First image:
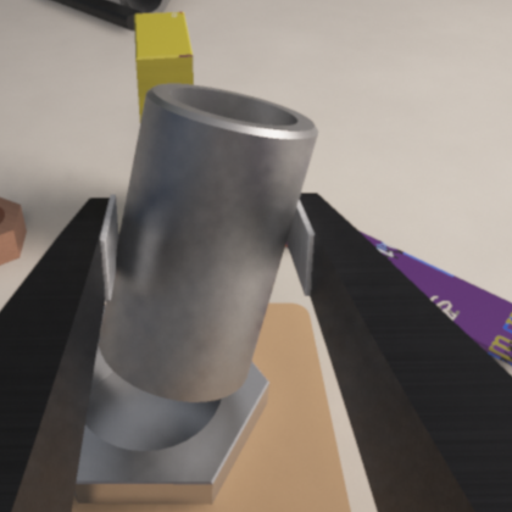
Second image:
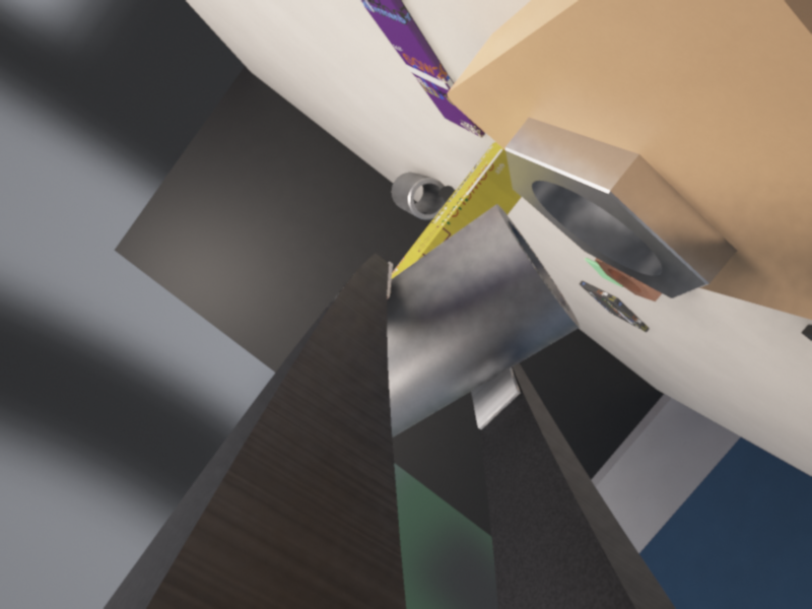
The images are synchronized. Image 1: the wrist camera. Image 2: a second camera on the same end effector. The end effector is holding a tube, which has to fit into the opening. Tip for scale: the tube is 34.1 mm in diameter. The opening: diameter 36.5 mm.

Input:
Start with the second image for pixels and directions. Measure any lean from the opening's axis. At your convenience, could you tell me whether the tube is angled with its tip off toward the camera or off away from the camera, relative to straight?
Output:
Toward
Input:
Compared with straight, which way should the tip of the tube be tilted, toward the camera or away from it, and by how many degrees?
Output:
Away from the camera, 10°
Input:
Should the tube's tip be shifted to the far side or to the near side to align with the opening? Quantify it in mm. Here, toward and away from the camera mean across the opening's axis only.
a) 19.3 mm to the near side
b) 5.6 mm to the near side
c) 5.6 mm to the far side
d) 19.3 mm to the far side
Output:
c
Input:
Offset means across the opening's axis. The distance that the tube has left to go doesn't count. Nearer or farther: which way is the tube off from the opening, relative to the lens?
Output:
Nearer
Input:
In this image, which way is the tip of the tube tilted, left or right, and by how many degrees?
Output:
Right, 19 degrees
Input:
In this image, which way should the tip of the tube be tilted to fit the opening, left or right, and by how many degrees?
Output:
Left, 19 degrees
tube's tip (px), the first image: [174, 350]
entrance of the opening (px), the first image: [148, 381]
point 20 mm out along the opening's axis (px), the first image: [143, 326]
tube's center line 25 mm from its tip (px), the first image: [198, 251]
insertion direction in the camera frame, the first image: [0.03, 0.80, 0.60]
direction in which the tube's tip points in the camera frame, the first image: [-0.20, 0.92, 0.33]
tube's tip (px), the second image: [538, 264]
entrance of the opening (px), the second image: [593, 228]
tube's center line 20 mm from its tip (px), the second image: [467, 310]
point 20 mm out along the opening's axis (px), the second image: [540, 294]
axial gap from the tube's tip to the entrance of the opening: 15.2 mm
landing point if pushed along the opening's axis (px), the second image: [580, 212]
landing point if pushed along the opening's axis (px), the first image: [176, 391]
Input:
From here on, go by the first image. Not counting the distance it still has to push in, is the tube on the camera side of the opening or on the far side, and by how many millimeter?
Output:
On the camera side, 3.6 mm.
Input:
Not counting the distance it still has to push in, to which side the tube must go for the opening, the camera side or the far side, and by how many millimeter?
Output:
To the far side, 3.6 mm.
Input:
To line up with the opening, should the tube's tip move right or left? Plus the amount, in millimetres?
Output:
6.4 mm left
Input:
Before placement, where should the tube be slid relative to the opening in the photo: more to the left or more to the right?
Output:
It should be slid more to the left.
